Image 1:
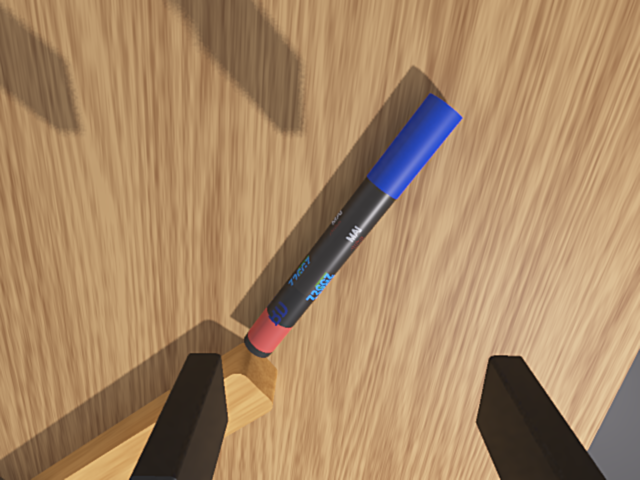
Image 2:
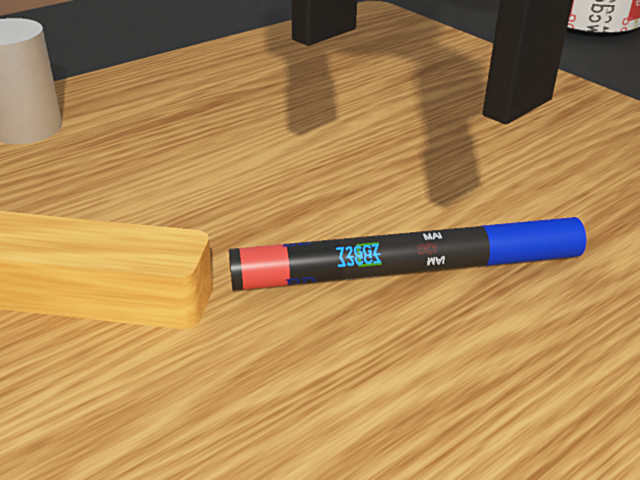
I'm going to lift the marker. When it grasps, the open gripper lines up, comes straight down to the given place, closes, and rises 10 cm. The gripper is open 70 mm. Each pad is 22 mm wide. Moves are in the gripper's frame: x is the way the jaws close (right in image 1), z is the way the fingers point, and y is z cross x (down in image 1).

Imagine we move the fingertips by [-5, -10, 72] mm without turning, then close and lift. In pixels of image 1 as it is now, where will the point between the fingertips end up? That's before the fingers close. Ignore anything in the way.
[331, 248]

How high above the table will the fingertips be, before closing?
16 mm

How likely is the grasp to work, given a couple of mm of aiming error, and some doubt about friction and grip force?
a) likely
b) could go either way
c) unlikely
c

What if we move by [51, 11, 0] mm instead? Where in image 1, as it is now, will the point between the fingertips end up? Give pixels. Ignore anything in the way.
[532, 421]

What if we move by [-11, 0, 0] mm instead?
[311, 389]

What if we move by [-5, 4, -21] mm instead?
[337, 470]

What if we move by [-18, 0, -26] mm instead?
[276, 476]
